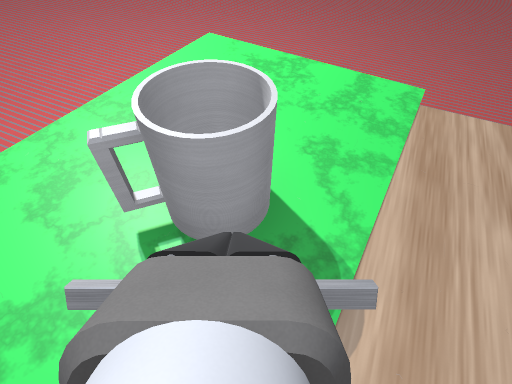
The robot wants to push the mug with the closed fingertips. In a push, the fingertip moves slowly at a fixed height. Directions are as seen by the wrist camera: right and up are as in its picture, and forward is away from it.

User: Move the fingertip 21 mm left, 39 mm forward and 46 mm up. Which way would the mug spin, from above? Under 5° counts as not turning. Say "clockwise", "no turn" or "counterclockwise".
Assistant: no turn
